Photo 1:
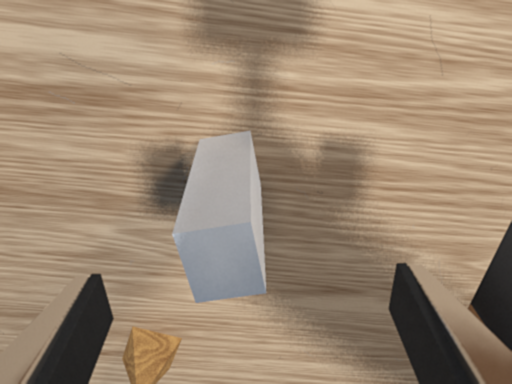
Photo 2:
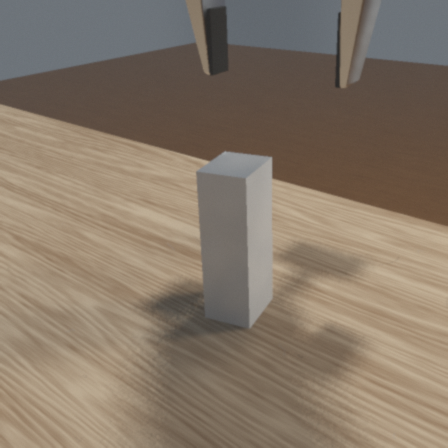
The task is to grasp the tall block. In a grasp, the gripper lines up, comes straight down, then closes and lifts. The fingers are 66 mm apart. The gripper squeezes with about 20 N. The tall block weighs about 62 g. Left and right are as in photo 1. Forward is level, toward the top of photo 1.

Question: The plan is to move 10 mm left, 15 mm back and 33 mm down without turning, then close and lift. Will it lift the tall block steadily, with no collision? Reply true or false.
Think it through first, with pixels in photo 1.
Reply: Open fingertips: [117, 258] and [321, 251]
Their height above the table: 89 mm
Way in: clear.
Between the pads: nothing. They close 5 mm short of it.
Answer: false

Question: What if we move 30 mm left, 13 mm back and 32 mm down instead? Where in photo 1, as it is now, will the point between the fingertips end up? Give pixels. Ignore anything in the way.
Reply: [154, 252]

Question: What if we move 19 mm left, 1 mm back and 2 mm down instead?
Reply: [171, 289]

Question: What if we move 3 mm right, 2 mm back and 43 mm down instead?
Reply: [259, 203]

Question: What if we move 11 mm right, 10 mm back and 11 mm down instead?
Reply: [290, 288]

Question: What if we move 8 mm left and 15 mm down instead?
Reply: [219, 252]

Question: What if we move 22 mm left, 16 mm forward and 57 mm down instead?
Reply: [183, 136]
